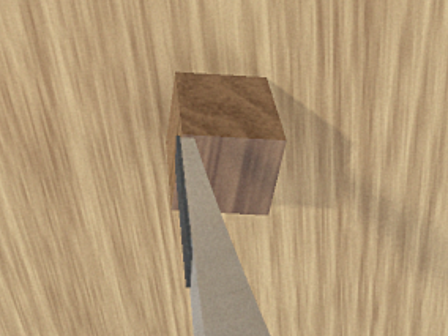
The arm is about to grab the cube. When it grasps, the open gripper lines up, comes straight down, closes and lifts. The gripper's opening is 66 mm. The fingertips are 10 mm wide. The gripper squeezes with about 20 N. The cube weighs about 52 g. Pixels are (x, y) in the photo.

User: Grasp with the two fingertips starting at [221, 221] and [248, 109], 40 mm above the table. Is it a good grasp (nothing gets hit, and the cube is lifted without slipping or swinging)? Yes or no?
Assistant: Yes
